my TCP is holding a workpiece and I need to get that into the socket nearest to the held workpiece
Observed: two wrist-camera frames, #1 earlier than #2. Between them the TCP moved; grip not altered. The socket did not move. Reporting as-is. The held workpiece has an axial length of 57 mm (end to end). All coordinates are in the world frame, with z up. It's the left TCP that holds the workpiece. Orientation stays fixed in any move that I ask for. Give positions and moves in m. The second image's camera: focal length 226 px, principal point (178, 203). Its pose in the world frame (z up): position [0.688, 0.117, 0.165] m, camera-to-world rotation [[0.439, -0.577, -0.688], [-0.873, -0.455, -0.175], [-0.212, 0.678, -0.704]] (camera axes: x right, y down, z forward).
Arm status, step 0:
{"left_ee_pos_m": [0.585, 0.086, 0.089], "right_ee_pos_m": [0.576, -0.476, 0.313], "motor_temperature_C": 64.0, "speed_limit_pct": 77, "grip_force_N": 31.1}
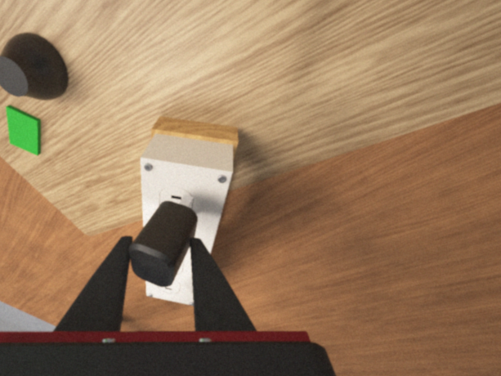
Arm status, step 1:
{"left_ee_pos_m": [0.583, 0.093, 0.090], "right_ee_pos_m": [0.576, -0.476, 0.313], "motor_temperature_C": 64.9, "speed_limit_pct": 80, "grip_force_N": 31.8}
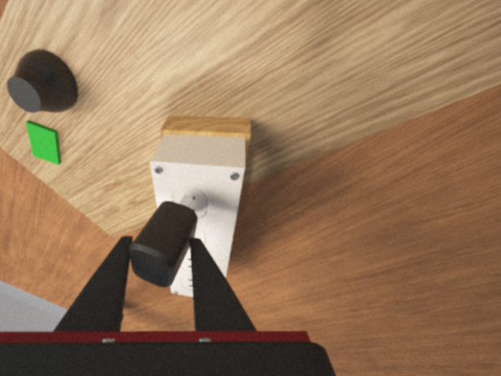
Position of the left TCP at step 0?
[0.585, 0.086, 0.089]
